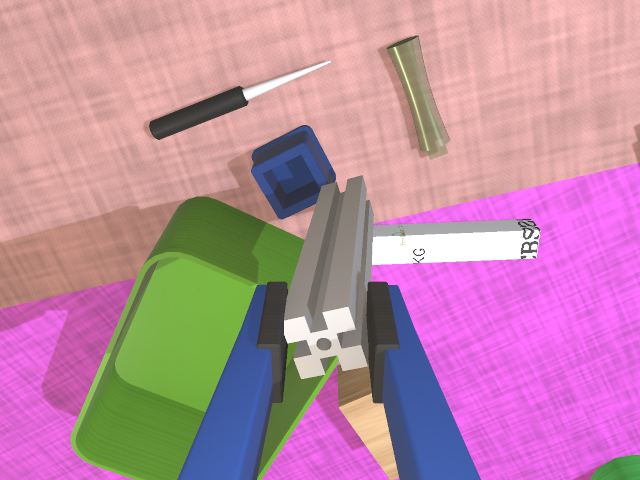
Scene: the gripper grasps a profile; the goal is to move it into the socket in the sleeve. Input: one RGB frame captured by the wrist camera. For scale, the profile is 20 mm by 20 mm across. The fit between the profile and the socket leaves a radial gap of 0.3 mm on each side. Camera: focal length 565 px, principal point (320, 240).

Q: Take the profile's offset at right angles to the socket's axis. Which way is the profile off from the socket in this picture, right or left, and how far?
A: Right, 26.6 mm
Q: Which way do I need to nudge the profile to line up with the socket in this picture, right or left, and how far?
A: Left, 26.6 mm
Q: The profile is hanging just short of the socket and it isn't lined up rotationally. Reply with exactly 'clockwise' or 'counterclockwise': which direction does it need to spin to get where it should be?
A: counterclockwise
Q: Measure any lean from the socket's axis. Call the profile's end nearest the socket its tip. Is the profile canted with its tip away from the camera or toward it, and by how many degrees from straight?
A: Tip away from the camera, 3°
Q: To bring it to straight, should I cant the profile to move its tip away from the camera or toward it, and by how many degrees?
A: Tip toward the camera, 3°
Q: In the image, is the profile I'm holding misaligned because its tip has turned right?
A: Yes
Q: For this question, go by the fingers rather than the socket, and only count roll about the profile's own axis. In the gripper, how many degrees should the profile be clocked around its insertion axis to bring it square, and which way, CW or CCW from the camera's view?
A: 17° CW
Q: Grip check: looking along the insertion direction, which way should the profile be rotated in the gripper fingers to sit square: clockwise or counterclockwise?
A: Clockwise
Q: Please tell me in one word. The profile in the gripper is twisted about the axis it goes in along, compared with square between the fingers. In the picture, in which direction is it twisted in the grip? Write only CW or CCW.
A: CCW
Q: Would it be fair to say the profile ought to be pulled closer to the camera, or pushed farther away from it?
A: pulled
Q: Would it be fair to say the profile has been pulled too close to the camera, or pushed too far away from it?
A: pushed
